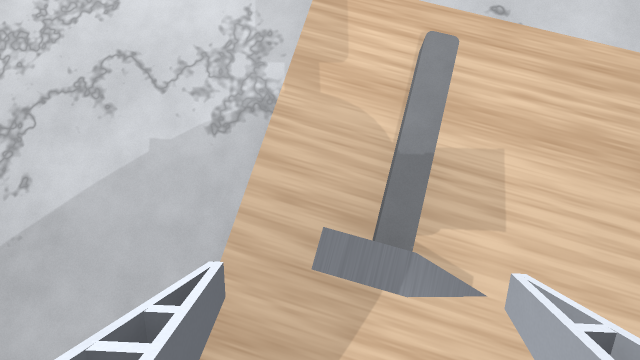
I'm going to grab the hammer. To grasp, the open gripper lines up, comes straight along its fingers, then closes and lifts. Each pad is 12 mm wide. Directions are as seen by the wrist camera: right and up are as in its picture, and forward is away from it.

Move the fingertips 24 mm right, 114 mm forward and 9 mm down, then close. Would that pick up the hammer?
No

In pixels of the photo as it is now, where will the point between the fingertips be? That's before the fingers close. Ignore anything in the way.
(381, 247)

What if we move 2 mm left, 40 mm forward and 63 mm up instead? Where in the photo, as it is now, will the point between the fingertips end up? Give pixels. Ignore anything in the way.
(347, 99)

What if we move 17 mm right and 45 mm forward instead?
(391, 254)

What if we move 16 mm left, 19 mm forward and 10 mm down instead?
(310, 297)

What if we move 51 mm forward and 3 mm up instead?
(350, 245)

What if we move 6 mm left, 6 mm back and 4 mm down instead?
(343, 305)

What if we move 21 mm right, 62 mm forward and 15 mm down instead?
(394, 280)

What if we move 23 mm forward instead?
(356, 267)

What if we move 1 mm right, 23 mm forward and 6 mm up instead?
(359, 251)
